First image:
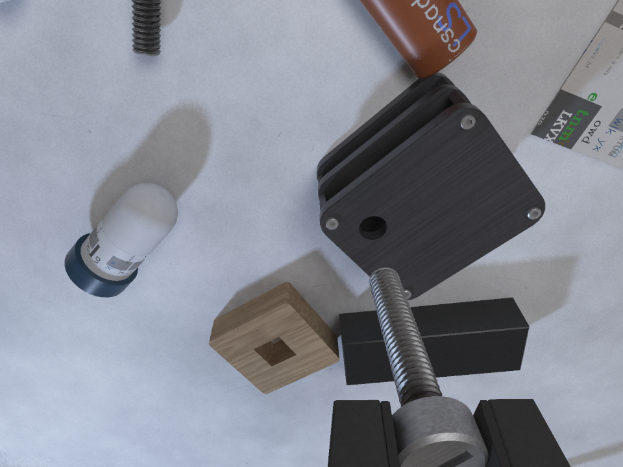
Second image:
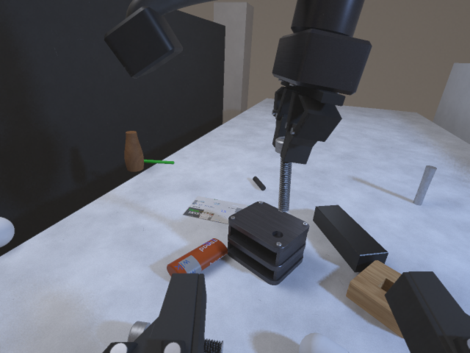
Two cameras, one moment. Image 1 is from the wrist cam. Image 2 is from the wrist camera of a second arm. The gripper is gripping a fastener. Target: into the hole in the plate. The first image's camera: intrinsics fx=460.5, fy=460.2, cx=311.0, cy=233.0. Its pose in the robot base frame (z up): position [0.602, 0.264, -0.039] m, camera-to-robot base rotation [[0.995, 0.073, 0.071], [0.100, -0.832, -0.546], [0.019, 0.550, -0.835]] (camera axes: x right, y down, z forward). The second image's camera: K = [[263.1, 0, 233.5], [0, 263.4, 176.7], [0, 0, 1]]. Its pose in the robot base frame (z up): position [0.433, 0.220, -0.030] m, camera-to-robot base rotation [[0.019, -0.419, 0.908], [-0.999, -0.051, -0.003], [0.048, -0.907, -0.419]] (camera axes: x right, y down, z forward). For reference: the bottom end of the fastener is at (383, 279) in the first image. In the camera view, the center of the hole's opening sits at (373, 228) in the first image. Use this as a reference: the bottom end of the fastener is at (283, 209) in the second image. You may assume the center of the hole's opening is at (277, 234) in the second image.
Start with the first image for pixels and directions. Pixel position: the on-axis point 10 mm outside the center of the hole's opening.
(376, 243)
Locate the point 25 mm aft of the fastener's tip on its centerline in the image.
(400, 331)
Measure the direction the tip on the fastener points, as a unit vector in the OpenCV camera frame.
[-0.04, -0.49, 0.87]
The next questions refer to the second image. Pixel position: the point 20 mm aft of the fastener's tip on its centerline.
(284, 189)
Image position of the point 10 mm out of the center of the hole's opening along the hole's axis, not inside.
(278, 225)
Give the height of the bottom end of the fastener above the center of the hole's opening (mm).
27.1
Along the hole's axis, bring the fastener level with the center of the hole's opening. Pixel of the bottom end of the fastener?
(279, 234)
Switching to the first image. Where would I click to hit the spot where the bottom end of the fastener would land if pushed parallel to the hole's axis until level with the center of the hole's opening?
(372, 233)
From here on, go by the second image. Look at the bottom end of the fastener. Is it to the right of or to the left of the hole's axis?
Right
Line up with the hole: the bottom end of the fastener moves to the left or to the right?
Left
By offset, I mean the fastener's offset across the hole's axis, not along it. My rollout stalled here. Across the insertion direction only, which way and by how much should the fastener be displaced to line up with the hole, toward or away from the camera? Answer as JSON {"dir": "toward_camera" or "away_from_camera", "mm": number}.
{"dir": "toward_camera", "mm": 0.8}
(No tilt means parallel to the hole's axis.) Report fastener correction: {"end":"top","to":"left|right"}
{"end":"top","to":"right"}
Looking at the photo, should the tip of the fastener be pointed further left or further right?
It should be pointed further left.
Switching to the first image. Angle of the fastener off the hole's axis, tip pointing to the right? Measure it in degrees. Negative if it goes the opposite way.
-2
